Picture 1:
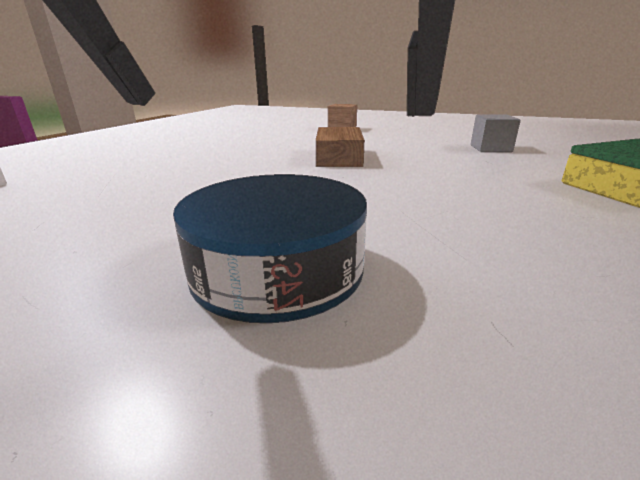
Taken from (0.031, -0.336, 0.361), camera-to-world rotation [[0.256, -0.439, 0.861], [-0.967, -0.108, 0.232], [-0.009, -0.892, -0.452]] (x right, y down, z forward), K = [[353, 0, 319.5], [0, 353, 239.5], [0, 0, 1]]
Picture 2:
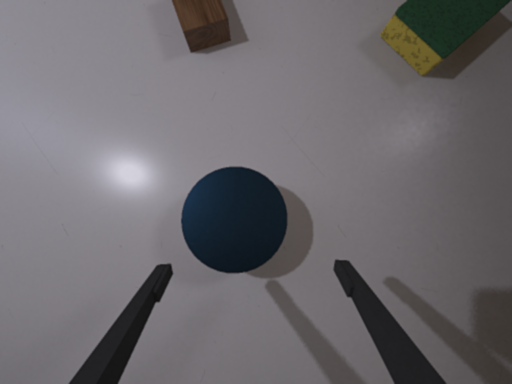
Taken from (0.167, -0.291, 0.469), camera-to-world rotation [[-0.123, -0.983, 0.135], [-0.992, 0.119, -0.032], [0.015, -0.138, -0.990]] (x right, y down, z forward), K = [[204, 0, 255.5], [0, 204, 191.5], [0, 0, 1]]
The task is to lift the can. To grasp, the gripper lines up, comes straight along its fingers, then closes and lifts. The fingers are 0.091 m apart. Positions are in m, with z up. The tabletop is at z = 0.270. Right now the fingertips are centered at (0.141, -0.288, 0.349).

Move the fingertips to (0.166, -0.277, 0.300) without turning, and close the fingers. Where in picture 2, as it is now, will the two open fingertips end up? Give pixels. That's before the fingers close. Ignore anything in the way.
(179, 225) and (291, 222)

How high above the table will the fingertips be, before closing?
0.030 m

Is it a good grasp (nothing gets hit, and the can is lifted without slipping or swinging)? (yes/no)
yes

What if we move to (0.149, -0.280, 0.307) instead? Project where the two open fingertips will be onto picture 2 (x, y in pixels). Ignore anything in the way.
(182, 246) and (300, 243)
